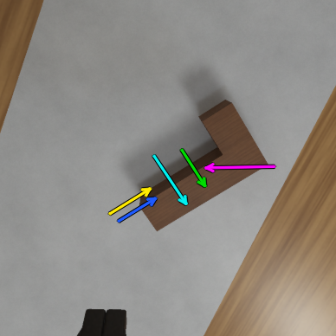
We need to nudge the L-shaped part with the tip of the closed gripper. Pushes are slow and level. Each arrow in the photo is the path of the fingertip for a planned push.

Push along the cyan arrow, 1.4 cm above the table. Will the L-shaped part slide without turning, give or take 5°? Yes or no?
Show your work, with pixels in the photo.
The push goes from [154, 155] to [186, 203].
In the photo, it goes mostly down.
The center of mass is at [206, 168].
The push's line passes left of the center of mass.
Pushing down, left of the center of mass, turns it counterclockwise.
Answer: No
